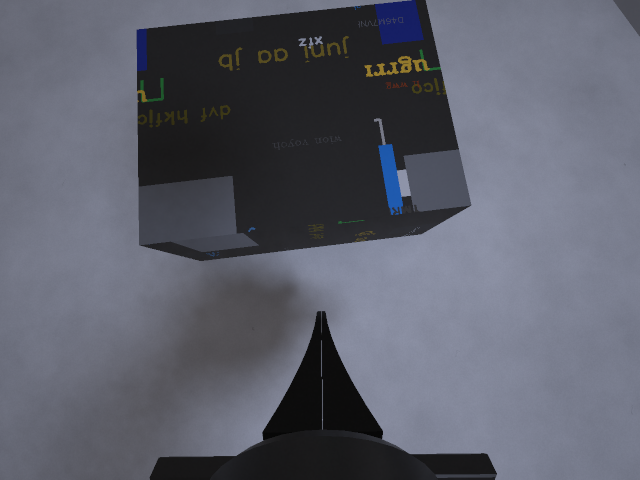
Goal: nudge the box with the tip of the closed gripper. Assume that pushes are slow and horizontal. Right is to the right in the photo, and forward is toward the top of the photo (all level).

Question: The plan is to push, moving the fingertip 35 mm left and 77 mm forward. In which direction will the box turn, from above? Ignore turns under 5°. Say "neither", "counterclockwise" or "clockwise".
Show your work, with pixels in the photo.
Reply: The push goes from [321, 315] to [259, 174].
In the photo, it goes mostly up.
The center of mass is at [298, 146]. Projected to the push's height, it's at [297, 139].
The push's line passes left of the center of mass.
Pushing up, left of the center of mass, turns it clockwise.
Answer: clockwise

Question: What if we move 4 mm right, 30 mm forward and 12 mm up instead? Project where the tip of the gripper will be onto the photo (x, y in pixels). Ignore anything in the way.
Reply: [329, 255]

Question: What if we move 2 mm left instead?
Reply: [318, 315]
